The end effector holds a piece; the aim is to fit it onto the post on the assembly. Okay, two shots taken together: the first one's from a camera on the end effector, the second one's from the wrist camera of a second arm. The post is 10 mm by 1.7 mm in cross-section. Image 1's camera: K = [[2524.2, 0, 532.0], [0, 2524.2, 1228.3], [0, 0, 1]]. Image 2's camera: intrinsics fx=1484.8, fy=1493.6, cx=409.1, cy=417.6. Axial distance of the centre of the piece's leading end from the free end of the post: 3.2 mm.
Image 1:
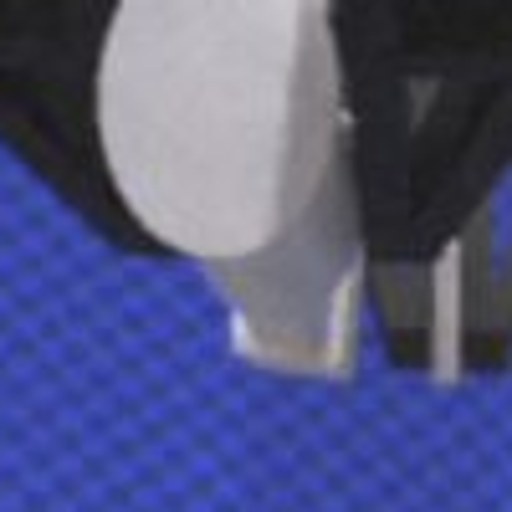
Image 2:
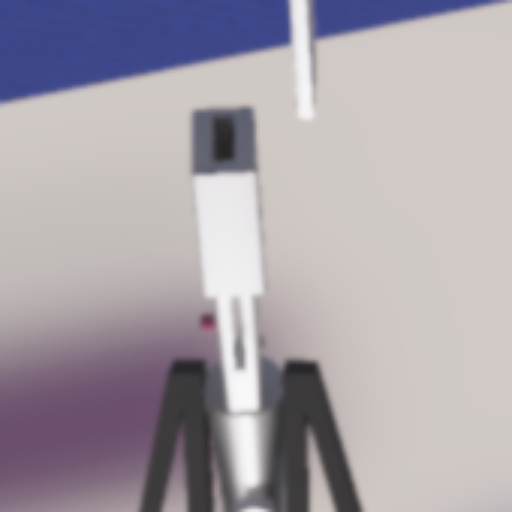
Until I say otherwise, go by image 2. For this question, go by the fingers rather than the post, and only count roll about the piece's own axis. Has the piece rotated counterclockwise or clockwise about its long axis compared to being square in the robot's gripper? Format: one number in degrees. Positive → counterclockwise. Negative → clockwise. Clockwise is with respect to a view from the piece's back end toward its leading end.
-6
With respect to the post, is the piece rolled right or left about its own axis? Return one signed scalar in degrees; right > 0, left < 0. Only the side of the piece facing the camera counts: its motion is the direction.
6
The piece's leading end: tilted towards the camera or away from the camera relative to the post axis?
Away
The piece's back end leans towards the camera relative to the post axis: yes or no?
Yes
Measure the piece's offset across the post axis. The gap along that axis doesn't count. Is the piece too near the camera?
Yes
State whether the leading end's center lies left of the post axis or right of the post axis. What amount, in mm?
10.0 mm left
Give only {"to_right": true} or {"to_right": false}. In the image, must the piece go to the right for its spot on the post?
{"to_right": true}
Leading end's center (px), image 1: [313, 261]
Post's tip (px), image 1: [445, 316]
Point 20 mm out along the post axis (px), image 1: [442, 331]
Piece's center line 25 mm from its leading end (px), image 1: [289, 220]
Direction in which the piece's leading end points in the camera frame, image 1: [-0.02, -0.27, 0.96]
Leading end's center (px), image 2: [223, 138]
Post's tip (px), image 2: [307, 95]
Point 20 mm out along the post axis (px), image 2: [315, 232]
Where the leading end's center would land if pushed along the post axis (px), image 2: [221, 114]
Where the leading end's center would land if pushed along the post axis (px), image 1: [315, 260]
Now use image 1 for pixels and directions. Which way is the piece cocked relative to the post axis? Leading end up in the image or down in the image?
Down
